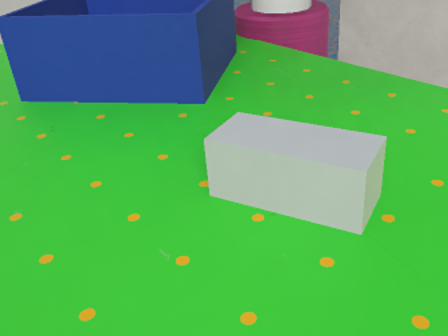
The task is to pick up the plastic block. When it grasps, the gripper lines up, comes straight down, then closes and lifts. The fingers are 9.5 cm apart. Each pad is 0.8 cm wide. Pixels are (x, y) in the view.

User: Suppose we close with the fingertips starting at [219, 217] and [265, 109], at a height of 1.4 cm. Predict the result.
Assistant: It's held firmly, and lifts cleanly.
